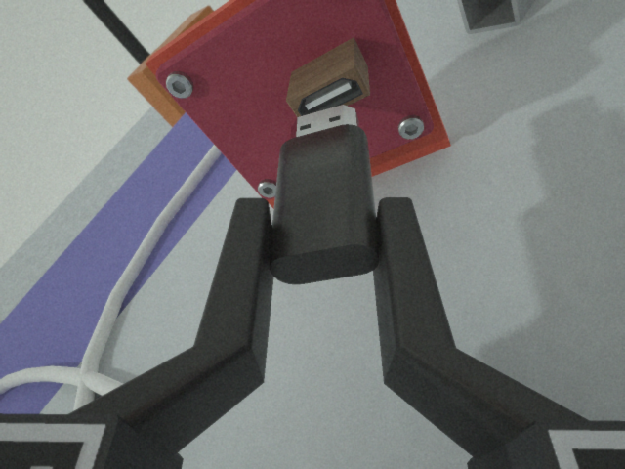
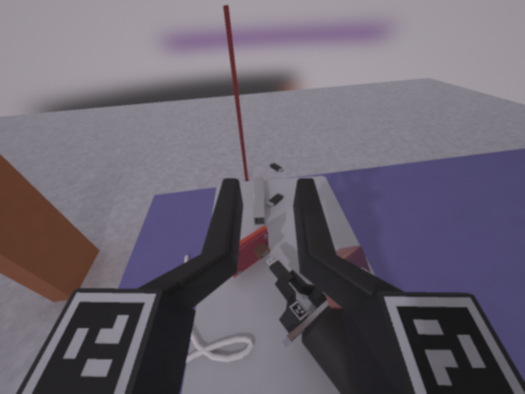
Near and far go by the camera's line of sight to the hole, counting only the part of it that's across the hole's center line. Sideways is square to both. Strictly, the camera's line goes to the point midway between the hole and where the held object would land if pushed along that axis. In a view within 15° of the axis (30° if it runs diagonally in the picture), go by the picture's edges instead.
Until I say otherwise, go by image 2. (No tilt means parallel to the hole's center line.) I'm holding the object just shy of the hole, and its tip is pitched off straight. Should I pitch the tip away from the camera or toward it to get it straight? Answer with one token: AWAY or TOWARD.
AWAY

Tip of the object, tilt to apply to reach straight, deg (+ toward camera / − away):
-4.1°

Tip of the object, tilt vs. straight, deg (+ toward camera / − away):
4.1°

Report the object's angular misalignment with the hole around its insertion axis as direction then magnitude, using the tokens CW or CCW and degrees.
CW 11.8

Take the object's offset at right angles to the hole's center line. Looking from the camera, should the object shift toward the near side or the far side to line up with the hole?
Far side

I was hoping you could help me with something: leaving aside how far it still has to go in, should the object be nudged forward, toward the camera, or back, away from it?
back

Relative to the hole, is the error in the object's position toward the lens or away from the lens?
Toward the lens
